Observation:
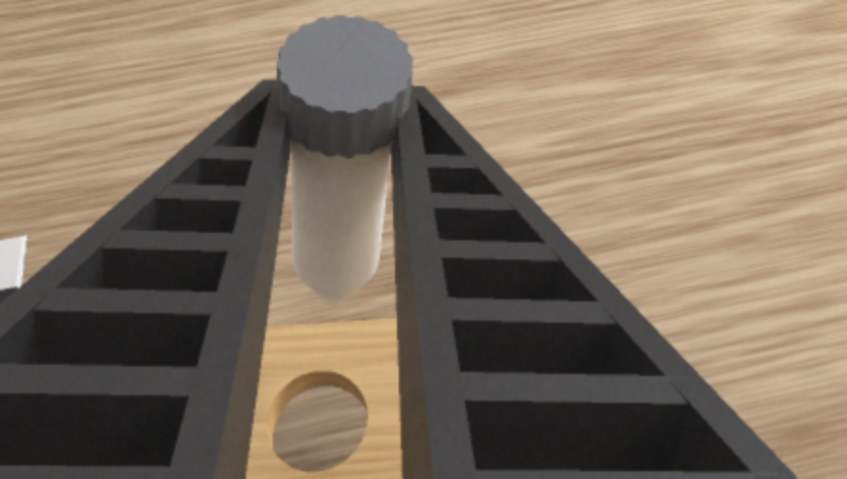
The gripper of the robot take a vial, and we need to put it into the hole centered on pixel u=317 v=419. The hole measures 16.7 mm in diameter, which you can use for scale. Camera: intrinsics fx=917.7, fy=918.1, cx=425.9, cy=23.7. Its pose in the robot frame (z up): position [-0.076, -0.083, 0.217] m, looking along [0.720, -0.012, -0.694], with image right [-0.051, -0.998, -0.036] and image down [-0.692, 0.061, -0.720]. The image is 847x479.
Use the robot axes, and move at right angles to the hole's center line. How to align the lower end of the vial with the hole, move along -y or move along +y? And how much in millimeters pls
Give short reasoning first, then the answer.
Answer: Move right ≈ -7.3 mm, along [0.24, -0.97, 0.00]
Move to the far side ≈ -14.0 mm, along [0.97, 0.24, 0.00]
y: -7.3 × -0.97 + -14.0 × 0.24 = 3.7 mm
=> 3.7 mm +y
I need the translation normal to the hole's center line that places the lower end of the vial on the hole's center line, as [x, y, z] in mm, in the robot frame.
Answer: [-15.4, 3.6, 0.0]
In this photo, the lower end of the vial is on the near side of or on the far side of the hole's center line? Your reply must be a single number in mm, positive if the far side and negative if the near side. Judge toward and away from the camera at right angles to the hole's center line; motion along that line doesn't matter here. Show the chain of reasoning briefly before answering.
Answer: Lower end at (333, 296), hole at (317, 419)
Gap along the axis ≈ 12.1 mm
Pushed straight in, it lands at (340, 331)
Its miss has a component of 77.5 px to the far side
Scale that way ≈ 5.52 px/mm
Offset = 77.5 / 5.52 = 14.0 mm
=> +14.0
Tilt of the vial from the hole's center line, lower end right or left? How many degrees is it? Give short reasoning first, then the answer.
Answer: Lower end at (333, 296)
50 mm back along its center line: (343, 95)
If it were straight, that would be at (293, 99)
The difference has a component of 49.9 px right
At about 7.69 px/mm, that's 49.9 / 7.69 = 6.5 mm
Its rear end leans asin(6.5 / 50) = 7° that way, so its lower end points left
=> 7° left
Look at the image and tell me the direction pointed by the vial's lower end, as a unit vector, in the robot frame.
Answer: [-0.01, 0.13, -0.99]
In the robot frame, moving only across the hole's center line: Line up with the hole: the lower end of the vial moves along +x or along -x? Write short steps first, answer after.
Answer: Move right ≈ -7.3 mm, along [0.24, -0.97, 0.00]
Move to the far side ≈ -14.0 mm, along [0.97, 0.24, 0.00]
x: -7.3 × 0.24 + -14.0 × 0.97 = -15.3 mm
=> -x
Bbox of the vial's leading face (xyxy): [323, 287, 344, 305]
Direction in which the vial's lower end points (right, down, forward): [-0.10, 0.73, 0.68]
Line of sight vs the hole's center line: 24°
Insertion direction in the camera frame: [0.04, 0.72, 0.69]
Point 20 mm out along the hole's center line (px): (301, 363)
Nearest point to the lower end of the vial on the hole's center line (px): (308, 386)
